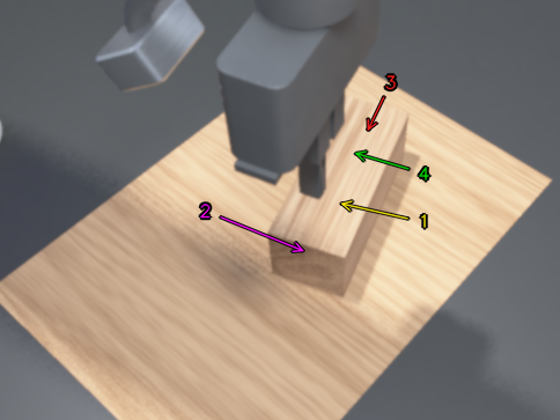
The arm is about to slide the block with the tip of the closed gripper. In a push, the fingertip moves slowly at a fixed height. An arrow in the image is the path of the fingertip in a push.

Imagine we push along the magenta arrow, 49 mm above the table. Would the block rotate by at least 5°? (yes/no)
yes
